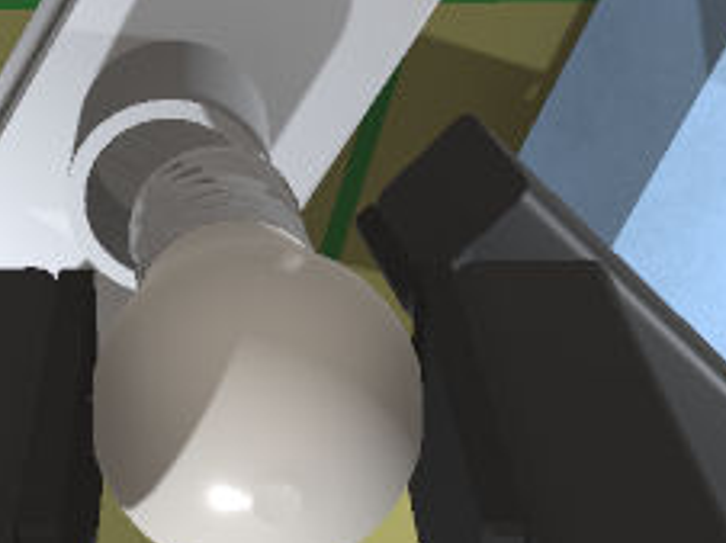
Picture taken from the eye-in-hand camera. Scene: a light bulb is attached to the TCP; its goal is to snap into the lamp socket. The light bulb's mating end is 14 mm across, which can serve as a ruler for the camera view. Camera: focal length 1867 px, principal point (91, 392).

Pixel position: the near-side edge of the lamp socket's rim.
(170, 118)
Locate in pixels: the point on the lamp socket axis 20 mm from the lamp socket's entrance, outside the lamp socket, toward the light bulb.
(165, 291)
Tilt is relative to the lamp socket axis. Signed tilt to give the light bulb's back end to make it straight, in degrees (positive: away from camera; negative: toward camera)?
-5°
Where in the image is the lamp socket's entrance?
(169, 200)
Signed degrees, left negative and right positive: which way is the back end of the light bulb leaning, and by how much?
+6°
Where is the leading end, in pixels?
(213, 220)
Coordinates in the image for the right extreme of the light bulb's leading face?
(296, 218)
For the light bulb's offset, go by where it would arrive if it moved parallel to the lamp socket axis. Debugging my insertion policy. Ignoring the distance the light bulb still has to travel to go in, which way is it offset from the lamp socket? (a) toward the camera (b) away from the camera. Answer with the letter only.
a
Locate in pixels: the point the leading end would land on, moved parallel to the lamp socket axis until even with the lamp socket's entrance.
(212, 172)
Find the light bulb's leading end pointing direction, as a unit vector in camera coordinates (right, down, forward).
[-0.04, -0.52, 0.85]
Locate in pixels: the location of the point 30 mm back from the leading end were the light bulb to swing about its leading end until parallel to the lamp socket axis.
(215, 385)
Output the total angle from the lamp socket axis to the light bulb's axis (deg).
8°
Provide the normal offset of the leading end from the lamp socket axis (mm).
4.5 mm
